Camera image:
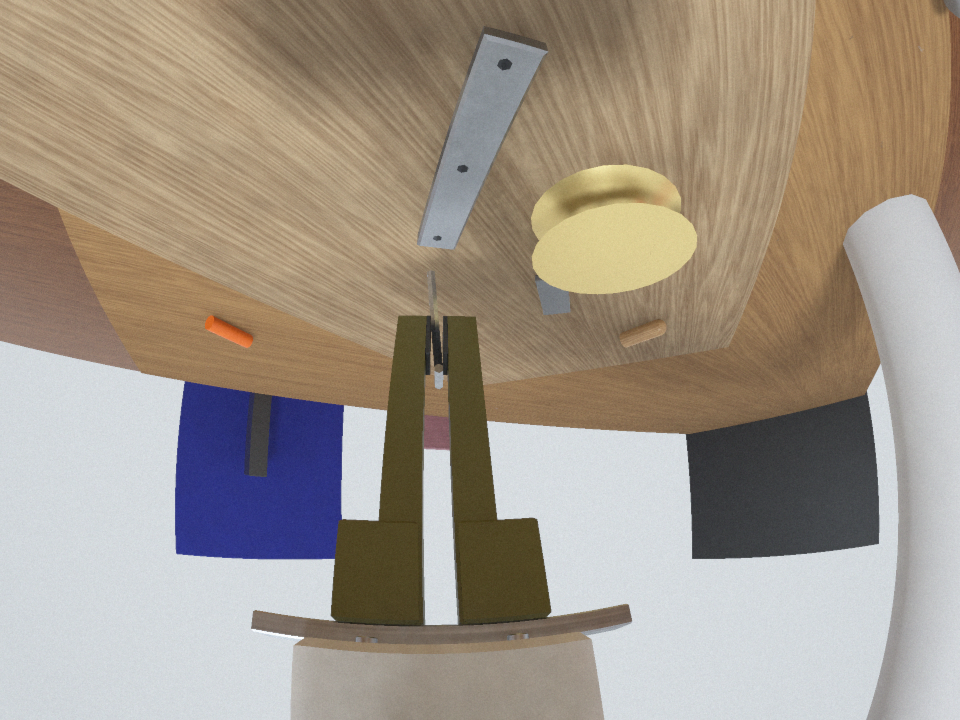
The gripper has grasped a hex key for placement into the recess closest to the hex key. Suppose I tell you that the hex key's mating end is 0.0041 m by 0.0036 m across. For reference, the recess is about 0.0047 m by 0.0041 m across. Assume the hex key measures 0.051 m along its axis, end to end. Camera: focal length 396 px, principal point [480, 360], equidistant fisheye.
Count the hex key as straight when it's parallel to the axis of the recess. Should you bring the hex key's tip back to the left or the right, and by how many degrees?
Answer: The right, 5°
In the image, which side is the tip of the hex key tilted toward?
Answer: Left
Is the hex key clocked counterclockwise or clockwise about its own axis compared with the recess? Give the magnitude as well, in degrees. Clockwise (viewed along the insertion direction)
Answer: Can't tell exactly from this view: probably between 13° clockwise and 35° counterclockwise. A closer look or another angle would help.
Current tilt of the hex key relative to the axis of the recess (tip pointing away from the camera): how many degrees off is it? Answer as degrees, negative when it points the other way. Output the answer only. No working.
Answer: +7
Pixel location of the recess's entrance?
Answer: [437, 238]
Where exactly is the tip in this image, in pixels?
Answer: [430, 272]
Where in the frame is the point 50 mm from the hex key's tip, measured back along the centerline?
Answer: [439, 372]
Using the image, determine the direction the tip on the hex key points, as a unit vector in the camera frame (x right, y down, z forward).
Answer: [-0.12, -0.91, 0.39]
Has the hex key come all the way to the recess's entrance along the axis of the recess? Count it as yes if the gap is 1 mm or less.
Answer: no
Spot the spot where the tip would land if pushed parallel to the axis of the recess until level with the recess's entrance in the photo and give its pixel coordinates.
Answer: [432, 239]
